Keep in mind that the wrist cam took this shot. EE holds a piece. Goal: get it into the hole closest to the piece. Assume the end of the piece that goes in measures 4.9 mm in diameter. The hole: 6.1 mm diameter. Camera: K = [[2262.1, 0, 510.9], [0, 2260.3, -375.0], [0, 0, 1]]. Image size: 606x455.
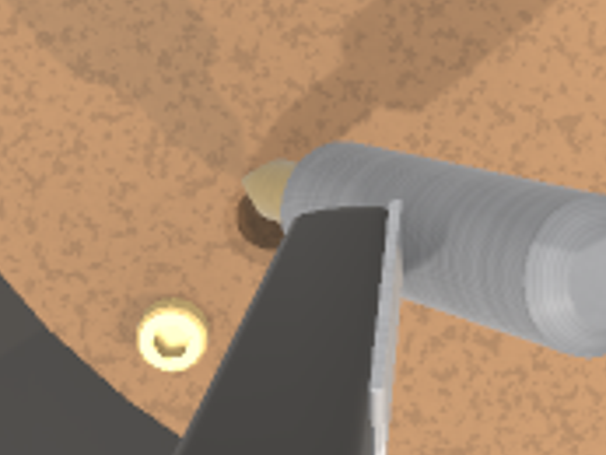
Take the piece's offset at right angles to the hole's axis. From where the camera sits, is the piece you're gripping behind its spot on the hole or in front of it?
In front
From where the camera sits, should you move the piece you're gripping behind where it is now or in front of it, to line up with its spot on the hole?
Behind
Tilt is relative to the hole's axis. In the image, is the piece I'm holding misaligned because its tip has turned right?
No
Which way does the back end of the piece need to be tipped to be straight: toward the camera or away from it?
The back end needs to be tipped away from the camera.
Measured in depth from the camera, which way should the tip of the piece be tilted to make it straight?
Toward the camera
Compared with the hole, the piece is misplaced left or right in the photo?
Left
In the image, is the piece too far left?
Yes
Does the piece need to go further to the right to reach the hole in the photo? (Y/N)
Y
